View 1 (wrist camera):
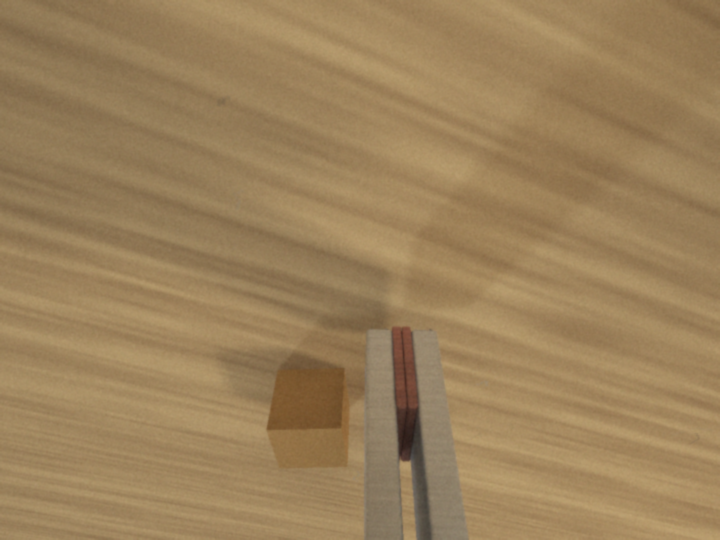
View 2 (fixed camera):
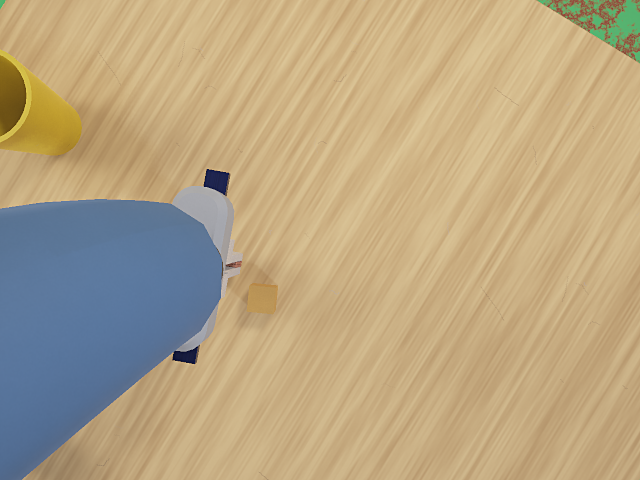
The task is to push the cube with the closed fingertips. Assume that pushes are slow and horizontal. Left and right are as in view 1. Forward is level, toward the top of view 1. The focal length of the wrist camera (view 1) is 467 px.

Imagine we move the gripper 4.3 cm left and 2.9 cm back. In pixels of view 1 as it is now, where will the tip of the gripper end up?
[254, 415]

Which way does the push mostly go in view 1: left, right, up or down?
left

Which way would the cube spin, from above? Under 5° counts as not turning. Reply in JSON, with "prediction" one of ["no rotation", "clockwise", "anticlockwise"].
{"prediction": "anticlockwise"}
